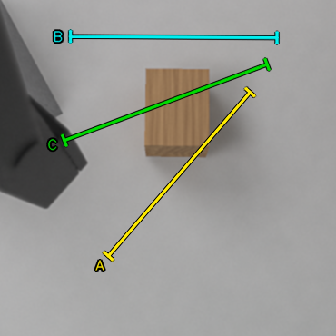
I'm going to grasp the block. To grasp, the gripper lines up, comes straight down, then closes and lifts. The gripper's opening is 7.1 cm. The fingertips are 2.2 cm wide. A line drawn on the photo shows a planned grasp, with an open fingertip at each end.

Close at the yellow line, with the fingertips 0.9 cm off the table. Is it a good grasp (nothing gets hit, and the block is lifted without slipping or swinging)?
No
